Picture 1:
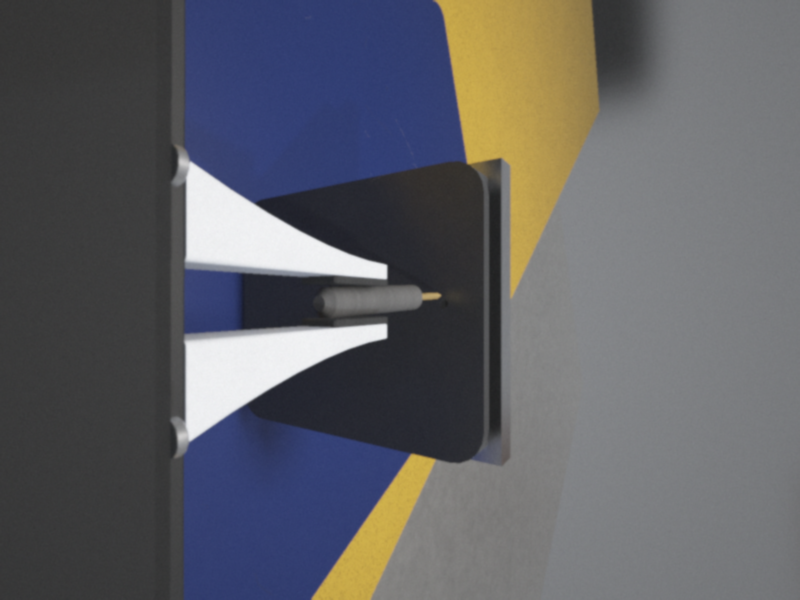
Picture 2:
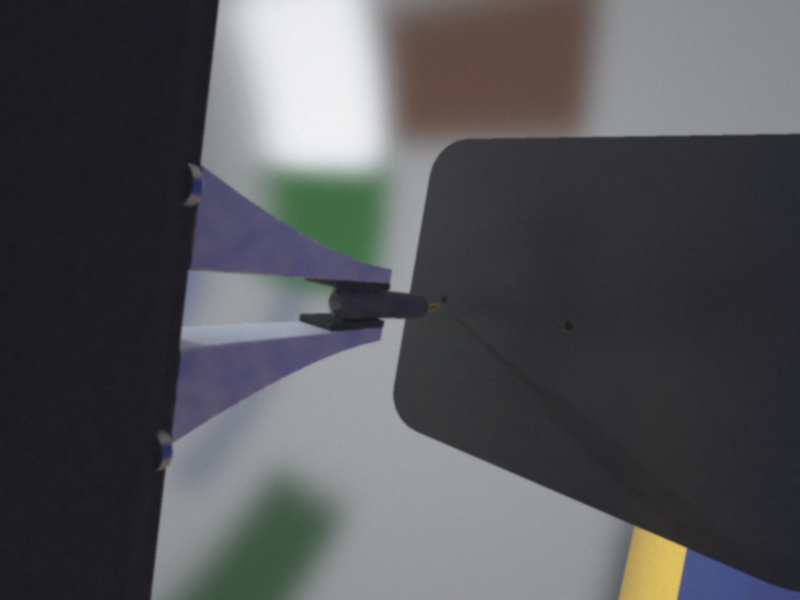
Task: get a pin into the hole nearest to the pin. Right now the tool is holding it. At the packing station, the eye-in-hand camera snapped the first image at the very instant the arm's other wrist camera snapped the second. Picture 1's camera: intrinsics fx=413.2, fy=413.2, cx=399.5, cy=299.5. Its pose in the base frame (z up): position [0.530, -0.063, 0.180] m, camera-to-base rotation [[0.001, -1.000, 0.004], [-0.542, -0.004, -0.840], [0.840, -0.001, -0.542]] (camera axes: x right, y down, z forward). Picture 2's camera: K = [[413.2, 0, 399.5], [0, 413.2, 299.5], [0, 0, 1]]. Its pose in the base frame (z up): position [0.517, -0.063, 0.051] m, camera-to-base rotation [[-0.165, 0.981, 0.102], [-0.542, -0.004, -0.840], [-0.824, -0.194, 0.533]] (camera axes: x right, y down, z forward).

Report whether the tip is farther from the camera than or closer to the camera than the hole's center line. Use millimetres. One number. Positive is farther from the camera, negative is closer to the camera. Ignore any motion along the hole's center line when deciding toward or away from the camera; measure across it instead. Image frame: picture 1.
0.2
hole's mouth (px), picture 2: (445, 299)
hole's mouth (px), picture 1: (443, 303)
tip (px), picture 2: (442, 307)
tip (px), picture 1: (440, 295)
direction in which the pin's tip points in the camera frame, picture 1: [0.57, -0.04, 0.82]
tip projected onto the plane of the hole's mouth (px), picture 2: (444, 307)
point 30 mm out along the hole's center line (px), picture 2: (398, 299)
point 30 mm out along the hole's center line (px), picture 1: (396, 304)
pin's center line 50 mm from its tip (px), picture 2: (355, 302)
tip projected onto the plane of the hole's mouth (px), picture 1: (443, 295)
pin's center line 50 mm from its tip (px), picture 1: (341, 301)
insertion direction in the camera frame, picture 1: [0.54, 0.00, 0.84]
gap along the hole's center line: 1.7 mm

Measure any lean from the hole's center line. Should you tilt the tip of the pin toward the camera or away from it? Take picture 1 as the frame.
away

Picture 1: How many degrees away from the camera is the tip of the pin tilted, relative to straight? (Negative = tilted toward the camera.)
-2°

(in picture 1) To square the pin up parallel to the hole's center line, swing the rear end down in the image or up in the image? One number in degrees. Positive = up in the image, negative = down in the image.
3
